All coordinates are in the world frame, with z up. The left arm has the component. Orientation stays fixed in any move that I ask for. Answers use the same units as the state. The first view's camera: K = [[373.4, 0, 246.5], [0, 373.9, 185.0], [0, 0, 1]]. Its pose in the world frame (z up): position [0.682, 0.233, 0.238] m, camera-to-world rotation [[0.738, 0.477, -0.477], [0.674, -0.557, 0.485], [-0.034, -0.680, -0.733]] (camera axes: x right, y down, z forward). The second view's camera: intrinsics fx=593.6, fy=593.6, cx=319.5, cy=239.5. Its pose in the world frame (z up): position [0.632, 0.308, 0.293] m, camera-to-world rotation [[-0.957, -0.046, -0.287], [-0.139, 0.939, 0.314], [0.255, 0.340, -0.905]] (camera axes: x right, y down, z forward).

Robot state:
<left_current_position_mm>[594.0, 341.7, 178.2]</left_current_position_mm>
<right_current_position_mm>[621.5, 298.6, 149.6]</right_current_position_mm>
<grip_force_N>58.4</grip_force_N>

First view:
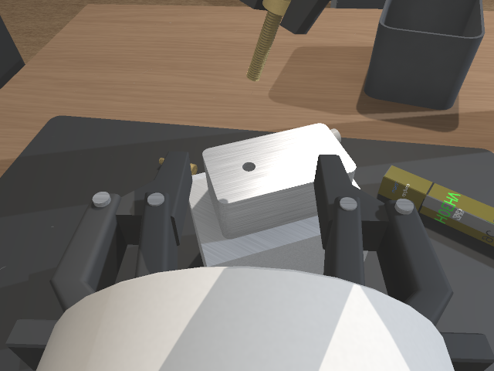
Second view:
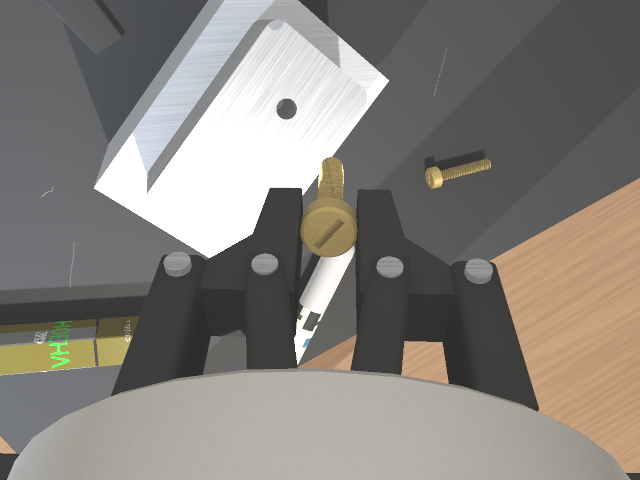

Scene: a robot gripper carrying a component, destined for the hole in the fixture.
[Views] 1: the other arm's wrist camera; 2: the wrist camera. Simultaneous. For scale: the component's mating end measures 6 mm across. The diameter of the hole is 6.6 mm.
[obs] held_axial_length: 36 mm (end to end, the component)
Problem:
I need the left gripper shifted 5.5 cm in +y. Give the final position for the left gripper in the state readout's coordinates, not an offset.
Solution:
[594.0, 396.7, 178.2]
